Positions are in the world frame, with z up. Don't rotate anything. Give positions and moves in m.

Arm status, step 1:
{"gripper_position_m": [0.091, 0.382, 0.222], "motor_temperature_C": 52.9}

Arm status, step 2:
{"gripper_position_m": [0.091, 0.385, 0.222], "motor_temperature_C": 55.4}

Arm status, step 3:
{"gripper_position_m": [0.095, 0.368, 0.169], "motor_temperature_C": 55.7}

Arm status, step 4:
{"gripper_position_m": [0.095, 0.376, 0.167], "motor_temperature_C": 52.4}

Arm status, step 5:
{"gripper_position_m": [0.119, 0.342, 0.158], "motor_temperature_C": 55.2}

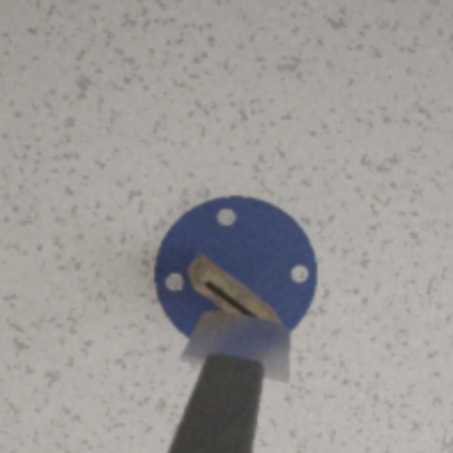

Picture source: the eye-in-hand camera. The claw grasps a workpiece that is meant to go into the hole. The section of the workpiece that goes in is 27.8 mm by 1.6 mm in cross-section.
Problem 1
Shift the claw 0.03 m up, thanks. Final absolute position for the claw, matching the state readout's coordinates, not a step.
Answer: [0.119, 0.342, 0.188]
